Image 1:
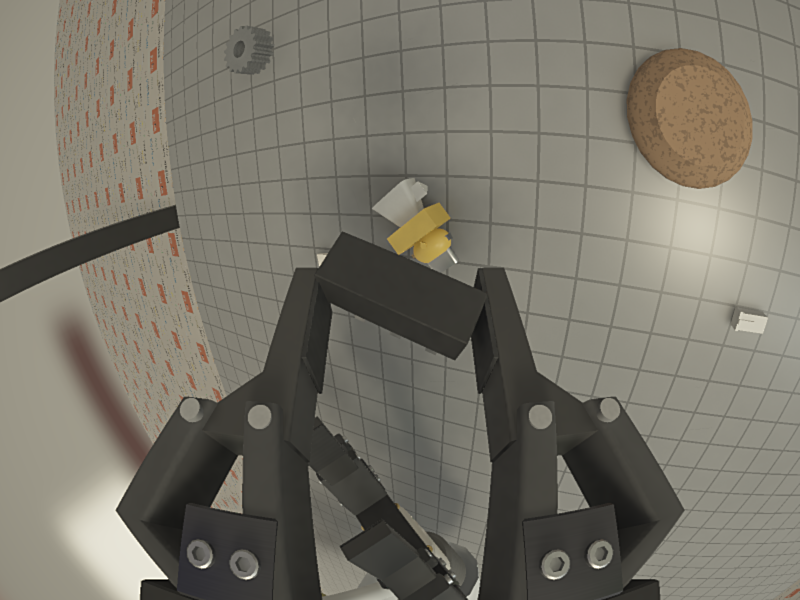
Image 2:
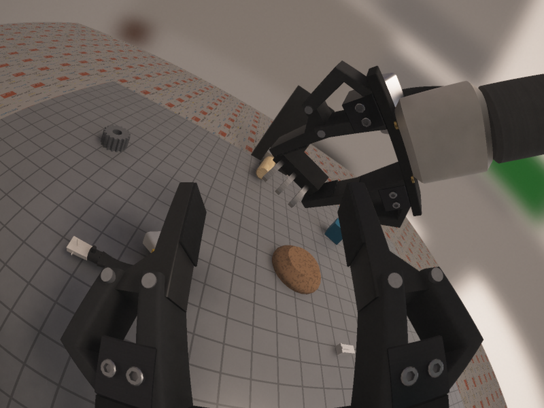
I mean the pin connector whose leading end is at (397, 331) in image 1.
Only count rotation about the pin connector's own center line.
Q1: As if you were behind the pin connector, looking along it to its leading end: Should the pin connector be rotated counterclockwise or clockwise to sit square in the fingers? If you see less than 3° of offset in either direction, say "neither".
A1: Counterclockwise
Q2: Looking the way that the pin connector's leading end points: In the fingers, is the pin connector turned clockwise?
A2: Yes
